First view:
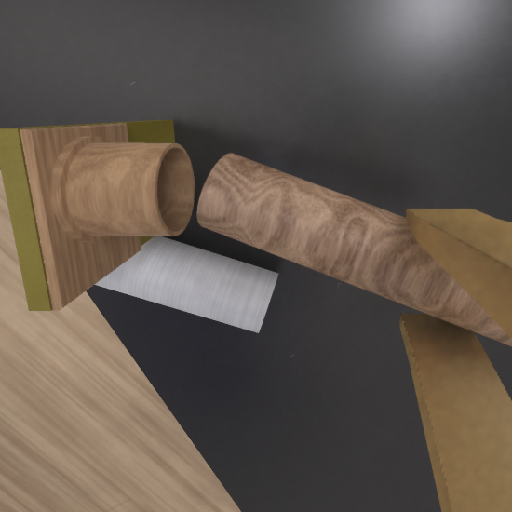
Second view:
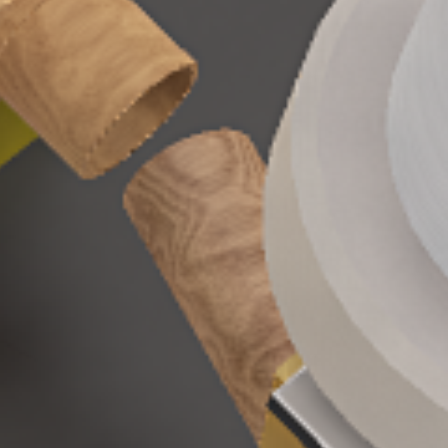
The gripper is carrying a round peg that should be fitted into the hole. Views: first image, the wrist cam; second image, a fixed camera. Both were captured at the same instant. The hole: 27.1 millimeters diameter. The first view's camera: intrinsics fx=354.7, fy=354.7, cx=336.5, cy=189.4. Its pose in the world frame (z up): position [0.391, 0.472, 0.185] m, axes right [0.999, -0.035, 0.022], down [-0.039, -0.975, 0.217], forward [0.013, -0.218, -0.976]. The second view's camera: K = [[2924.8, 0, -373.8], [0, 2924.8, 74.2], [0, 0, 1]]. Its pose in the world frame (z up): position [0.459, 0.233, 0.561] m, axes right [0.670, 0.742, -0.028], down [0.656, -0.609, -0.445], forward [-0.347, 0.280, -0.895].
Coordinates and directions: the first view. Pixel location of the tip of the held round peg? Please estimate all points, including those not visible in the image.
[219, 190]
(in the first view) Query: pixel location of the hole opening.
[177, 189]
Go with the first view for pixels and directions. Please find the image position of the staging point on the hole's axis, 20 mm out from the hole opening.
[239, 189]
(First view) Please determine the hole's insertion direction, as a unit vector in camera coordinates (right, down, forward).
[-1.00, 0.00, -0.02]
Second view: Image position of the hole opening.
[139, 121]
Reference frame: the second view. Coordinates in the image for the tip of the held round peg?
[187, 174]
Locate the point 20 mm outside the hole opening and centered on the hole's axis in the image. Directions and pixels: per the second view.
[216, 197]
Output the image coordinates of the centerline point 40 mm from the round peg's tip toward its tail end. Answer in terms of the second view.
[290, 351]
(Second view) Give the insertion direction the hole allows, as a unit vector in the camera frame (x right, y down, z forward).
[-0.64, -0.68, 0.36]
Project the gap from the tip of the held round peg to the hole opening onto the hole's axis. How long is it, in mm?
13 mm
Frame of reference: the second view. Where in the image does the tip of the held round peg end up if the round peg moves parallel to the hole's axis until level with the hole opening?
[137, 125]
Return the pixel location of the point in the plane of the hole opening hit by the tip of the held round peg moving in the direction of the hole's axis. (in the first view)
[179, 189]
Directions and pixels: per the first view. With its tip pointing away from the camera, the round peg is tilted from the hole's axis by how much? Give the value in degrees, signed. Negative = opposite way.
5
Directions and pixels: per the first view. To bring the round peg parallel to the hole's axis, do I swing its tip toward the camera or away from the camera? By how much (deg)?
toward, 5°
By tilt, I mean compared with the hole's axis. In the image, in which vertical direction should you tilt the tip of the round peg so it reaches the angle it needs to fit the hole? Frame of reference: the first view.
Down
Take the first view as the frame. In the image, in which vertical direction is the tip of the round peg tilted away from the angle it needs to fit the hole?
Up
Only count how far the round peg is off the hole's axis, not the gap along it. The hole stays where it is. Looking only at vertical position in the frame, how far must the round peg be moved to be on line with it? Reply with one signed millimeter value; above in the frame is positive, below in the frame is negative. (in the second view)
+1 mm
